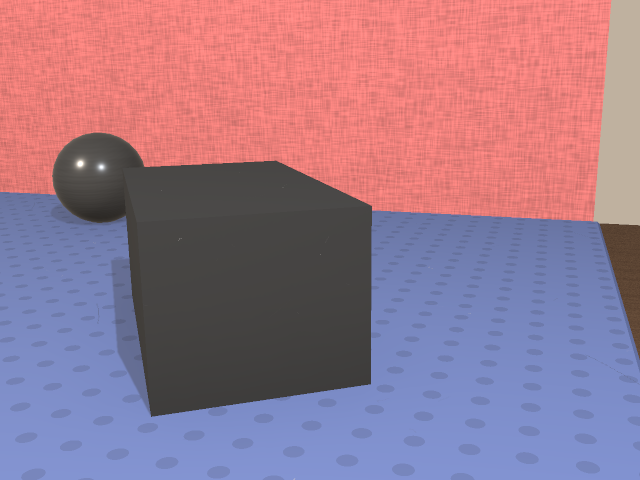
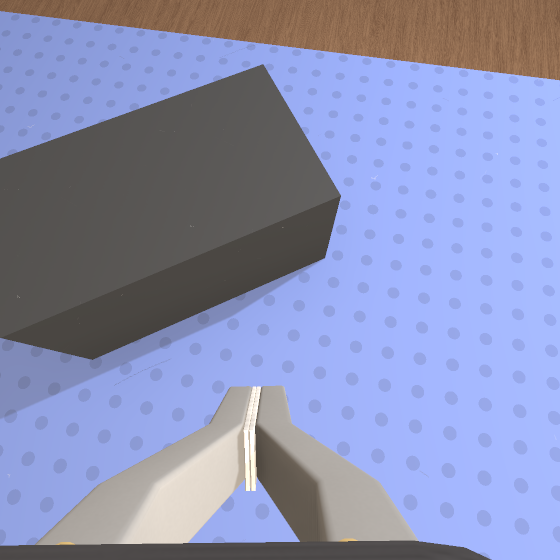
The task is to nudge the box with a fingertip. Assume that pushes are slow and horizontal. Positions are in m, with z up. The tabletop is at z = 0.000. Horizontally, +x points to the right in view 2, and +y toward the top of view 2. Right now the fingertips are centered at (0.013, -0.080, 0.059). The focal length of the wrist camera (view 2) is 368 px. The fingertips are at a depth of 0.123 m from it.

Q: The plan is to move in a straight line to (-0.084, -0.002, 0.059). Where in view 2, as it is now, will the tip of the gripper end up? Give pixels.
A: (24, 206)

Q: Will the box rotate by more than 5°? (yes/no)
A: yes

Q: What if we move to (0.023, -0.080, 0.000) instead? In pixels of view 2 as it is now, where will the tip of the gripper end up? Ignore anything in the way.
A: (287, 408)

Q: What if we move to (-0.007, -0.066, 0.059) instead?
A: (202, 367)

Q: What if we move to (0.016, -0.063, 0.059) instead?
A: (269, 356)

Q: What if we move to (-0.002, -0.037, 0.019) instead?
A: (233, 313)
